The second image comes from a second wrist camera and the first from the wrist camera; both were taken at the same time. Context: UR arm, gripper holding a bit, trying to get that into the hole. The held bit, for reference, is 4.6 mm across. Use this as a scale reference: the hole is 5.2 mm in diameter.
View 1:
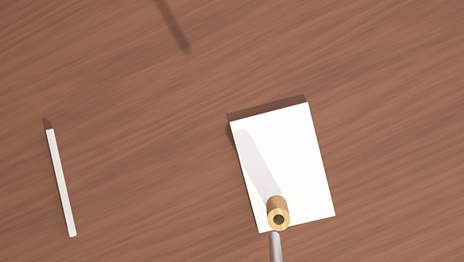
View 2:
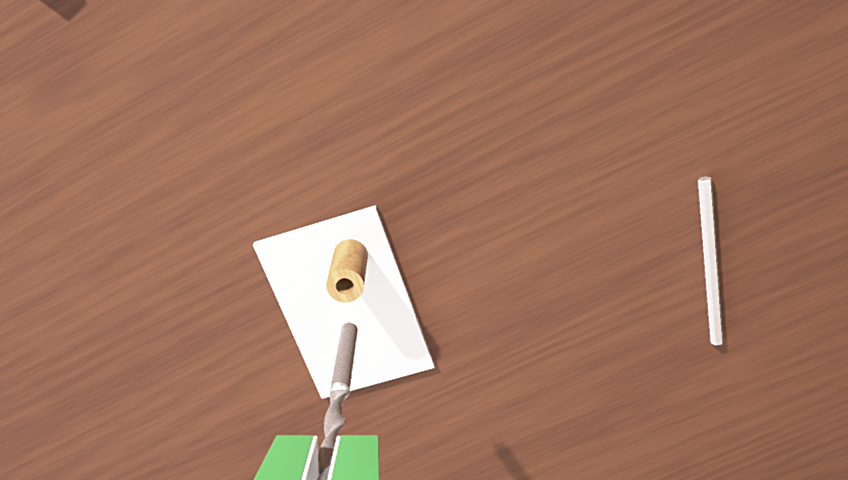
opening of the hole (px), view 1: (278, 219)
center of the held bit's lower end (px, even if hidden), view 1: (273, 236)
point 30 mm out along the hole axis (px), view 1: (282, 246)
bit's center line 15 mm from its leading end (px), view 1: (275, 252)
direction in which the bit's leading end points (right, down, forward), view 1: [0.06, -0.14, 0.99]
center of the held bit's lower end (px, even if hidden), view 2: (349, 329)
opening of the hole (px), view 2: (344, 286)
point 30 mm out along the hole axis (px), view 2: (334, 342)
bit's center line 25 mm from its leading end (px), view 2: (340, 385)
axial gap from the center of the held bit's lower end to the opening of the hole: 22.5 mm
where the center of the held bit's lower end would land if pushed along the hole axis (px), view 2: (355, 288)
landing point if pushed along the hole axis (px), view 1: (272, 217)

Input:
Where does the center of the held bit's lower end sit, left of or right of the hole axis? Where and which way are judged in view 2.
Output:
right

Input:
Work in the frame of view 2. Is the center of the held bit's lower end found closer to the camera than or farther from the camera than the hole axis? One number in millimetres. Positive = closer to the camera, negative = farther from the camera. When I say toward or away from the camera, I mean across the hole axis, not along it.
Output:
-0.1

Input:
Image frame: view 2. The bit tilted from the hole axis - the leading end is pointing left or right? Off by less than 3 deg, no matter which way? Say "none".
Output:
none

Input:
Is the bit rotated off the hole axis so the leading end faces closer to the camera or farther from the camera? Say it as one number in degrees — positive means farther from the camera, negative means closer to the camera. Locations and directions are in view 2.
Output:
0

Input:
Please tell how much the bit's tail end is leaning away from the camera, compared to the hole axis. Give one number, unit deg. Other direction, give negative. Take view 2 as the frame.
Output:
0

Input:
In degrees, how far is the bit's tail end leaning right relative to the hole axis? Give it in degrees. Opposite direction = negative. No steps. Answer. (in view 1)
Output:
0
